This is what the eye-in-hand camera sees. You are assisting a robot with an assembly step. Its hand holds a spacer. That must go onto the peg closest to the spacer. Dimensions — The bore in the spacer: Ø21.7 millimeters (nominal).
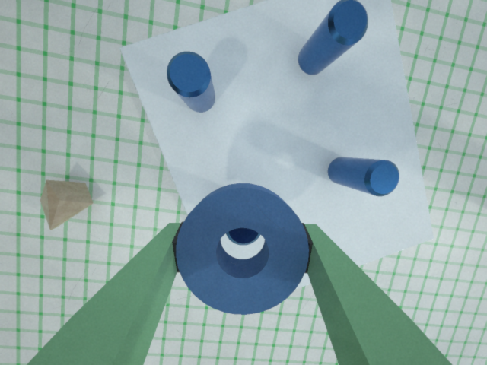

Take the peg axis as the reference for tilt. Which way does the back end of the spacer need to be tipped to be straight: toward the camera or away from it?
The back end needs to be tipped away from the camera.
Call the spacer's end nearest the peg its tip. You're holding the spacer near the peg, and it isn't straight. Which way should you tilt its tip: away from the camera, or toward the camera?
toward
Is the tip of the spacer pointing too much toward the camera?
No
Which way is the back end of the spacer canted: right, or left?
It's canted left.
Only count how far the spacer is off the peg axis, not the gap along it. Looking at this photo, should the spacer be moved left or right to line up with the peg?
It should be moved right.
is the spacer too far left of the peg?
yes
